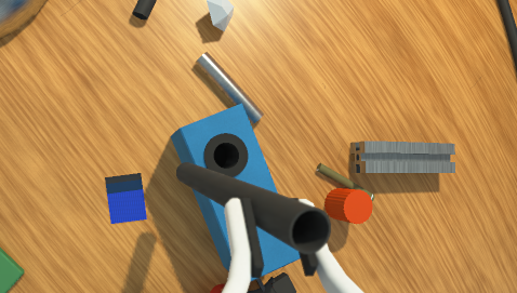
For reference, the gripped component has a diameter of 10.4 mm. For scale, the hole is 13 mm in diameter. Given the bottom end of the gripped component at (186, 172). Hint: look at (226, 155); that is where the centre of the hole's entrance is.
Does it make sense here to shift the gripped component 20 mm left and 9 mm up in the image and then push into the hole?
Not yet. That move goes the wrong way. Tilt the gripped component's tail end 5 degrees left and 5 degrees up in the image, pivoting on its leading end. Move the gripped component 20 mm right and 9 mm up in the image. Then guide it straight in.
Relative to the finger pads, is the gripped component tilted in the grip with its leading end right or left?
left
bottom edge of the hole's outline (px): (226, 168)
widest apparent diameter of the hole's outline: 26 px
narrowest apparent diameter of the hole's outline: 25 px
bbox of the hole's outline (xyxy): [213, 142, 239, 168]
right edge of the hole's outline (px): (239, 155)
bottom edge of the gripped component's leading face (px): (186, 183)
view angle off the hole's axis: 12 degrees
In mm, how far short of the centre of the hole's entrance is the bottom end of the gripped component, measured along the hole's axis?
Hard to tell from nearly end-on: roughly 0 to 14 mm. A look from the side would settle it.
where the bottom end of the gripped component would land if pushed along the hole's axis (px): (186, 172)
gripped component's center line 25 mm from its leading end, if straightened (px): (193, 172)
